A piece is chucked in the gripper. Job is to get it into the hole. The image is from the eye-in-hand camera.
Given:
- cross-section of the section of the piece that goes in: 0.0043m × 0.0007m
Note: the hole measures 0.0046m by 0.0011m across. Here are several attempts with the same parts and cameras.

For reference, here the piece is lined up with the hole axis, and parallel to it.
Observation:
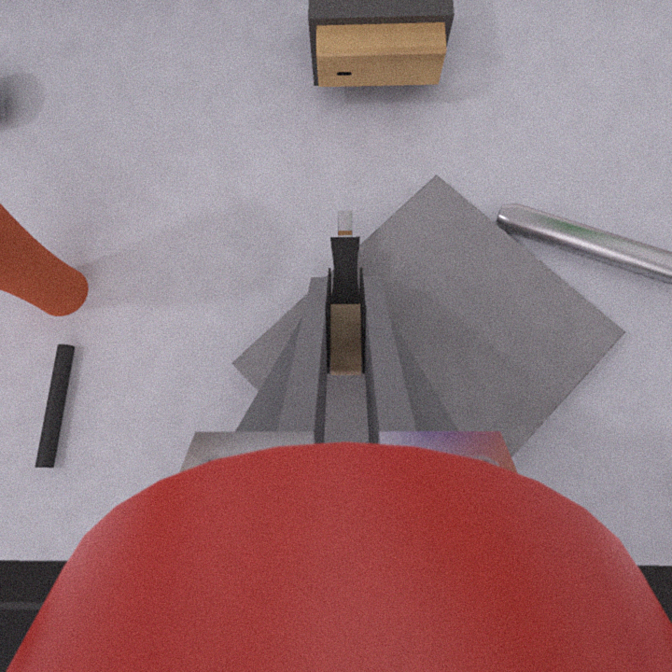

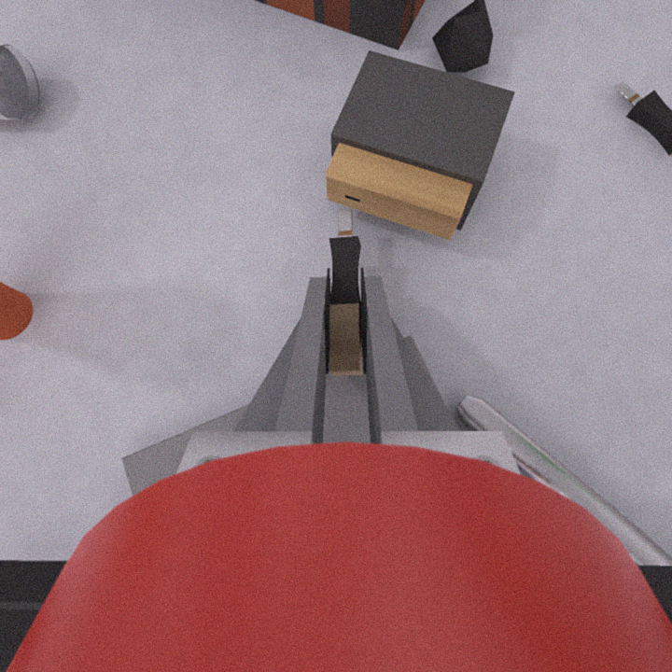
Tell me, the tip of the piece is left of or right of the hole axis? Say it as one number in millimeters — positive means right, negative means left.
-0.6

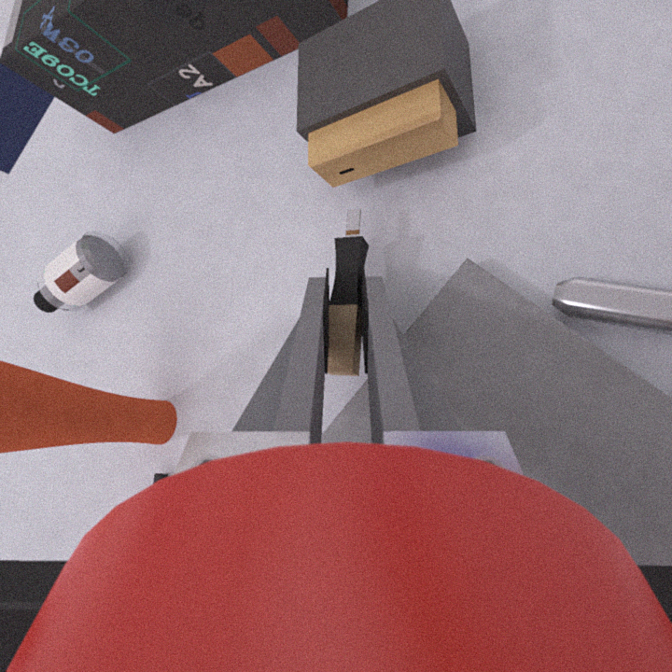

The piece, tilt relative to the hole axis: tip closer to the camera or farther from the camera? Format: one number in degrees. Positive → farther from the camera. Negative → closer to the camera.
-2

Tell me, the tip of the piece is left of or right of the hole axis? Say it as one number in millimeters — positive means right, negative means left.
2.2

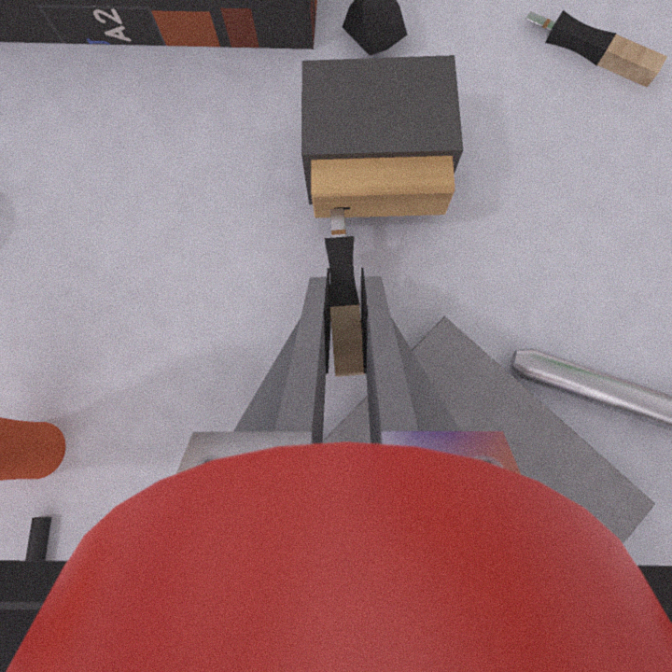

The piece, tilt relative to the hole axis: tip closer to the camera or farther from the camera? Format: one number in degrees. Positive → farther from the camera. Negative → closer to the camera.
-3

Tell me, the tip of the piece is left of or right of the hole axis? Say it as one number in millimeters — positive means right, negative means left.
-1.6

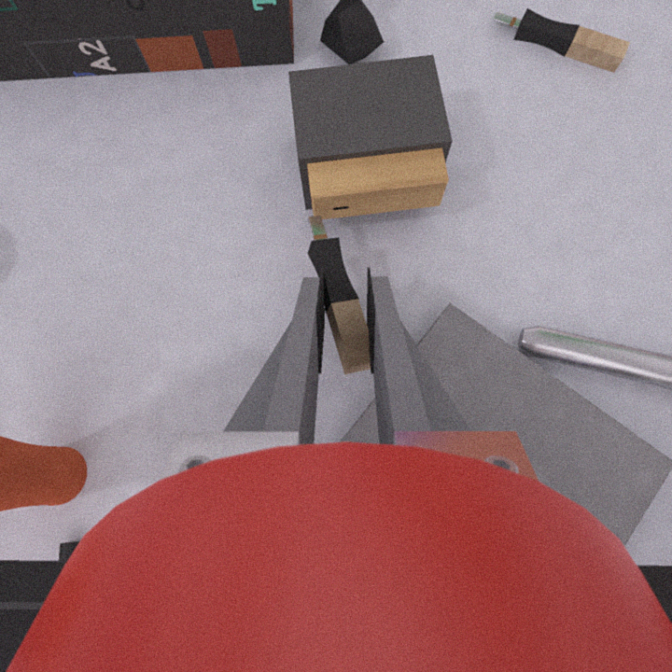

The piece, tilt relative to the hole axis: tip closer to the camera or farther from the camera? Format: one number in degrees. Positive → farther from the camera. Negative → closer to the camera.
2

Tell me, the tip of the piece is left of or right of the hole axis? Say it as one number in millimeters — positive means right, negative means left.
-8.5

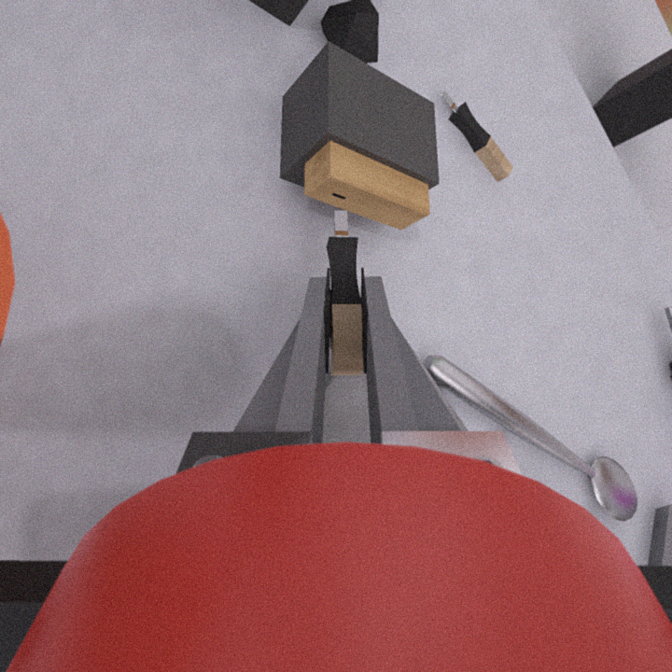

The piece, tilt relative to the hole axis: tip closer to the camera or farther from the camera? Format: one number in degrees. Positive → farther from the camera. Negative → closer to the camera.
0

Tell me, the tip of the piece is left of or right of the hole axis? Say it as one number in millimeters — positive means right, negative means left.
0.5
